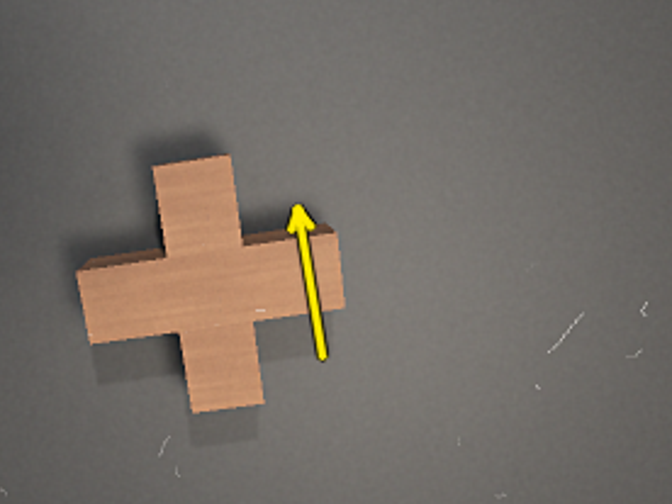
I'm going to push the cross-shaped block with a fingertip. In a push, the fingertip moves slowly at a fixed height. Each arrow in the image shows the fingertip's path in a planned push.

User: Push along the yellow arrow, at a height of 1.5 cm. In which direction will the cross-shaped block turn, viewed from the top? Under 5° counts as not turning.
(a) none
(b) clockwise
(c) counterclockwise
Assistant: c

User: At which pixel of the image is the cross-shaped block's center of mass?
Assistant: (211, 281)

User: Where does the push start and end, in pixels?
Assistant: From (322, 356) to (297, 209)
